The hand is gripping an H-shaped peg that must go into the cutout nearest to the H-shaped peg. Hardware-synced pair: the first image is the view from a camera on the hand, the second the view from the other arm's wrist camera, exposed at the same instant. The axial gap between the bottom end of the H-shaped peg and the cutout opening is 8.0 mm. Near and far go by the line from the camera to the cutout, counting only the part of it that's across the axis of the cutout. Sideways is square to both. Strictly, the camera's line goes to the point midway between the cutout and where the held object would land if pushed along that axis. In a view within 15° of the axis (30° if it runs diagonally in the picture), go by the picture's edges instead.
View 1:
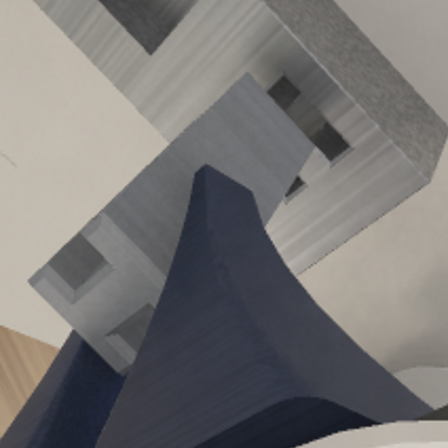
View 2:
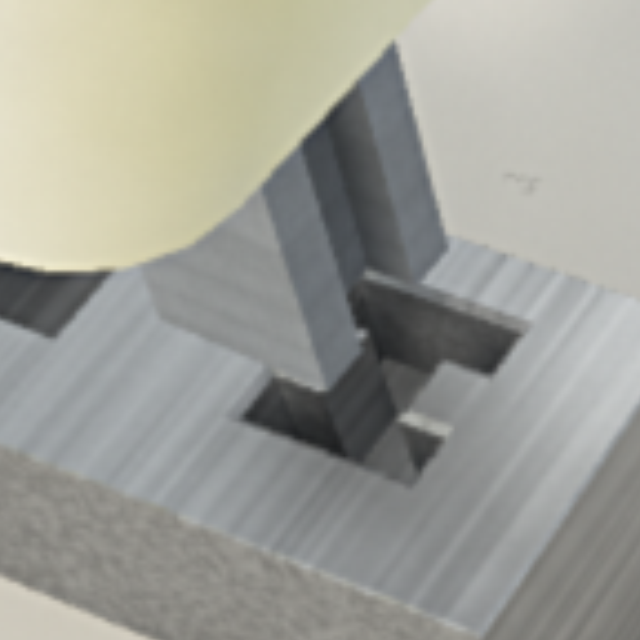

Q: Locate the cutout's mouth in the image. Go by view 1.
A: [284, 140]
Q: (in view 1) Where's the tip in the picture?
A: [250, 135]
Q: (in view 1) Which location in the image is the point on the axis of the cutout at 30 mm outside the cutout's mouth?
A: [224, 211]
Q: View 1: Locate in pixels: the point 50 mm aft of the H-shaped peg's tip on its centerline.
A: [125, 284]
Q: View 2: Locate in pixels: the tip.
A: [308, 292]
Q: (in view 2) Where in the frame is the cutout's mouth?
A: [380, 369]
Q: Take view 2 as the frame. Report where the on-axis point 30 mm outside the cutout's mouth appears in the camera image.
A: [294, 135]
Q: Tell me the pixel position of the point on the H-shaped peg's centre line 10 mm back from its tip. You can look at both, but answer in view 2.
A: [283, 215]
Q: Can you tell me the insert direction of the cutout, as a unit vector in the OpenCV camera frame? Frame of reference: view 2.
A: [0.09, 0.63, 0.77]
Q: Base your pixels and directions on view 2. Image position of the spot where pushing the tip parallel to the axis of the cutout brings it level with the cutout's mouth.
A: [330, 350]
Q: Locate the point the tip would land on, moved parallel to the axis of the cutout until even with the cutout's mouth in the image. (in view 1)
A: [265, 119]
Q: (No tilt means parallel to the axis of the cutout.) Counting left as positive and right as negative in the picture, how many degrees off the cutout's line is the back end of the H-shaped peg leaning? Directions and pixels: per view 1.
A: -2.3°
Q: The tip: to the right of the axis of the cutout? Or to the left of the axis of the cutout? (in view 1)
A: left
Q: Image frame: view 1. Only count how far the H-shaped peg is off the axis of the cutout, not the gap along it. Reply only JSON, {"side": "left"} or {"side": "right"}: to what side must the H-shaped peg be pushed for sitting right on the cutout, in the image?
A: {"side": "right"}
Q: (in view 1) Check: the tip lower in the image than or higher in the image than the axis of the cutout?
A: higher
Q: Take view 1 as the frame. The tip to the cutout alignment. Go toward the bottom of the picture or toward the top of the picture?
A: down
